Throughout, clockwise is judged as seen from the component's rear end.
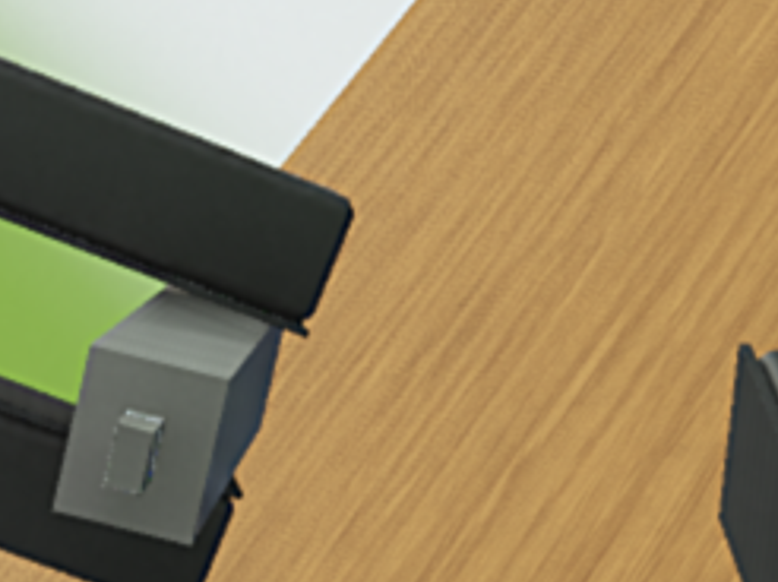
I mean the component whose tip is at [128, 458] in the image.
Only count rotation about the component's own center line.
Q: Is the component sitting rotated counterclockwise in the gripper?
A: no
